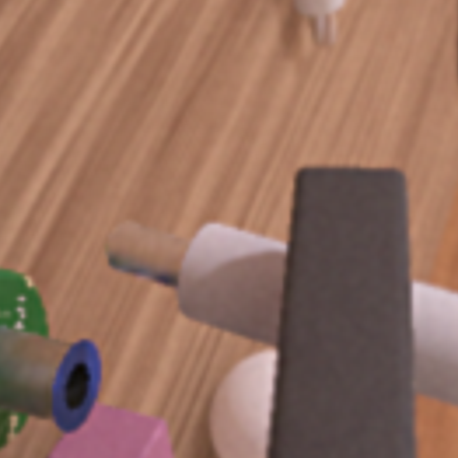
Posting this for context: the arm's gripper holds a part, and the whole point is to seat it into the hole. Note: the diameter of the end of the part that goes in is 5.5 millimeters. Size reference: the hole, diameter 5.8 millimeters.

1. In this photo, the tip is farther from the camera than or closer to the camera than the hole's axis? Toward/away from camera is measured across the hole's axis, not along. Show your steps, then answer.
Tip at [115, 243], hole at [77, 386]
Gap along the axis ≈ 4.2 mm
Pushed straight in, it lands at [82, 237]
Its miss has a component of 25.3 px closer to the camera
Scale that way ≈ 4.26 px/mm
Offset = 25.3 / 4.26 = 5.9 mm
=> closer

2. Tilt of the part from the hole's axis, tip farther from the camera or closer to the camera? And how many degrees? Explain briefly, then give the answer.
If it were straight, the part would be seen about 62° from end-on
It's seen about 61° from end-on
Its tail end leans 62 - 61 = 1° closer to the camera, so its tip points farther from the camera
=> 1° farther

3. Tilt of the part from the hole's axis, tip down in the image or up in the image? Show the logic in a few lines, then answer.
Tip at [115, 243]
30 mm back along its center line: [369, 323]
If it were straight, that would be at [379, 291]
The difference has a component of 33.8 px down in the image
At about 10.04 px/mm, that's 33.8 / 10.04 = 3.4 mm
Its tail end leans asin(3.4 / 30) = 7° that way, so its tip points up in the image
=> up

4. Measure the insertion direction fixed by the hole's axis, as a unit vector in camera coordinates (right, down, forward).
[-0.95, -0.16, 0.28]

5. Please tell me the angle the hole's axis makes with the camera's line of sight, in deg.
62

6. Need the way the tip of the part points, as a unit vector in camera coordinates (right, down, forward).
[-0.91, -0.27, 0.31]
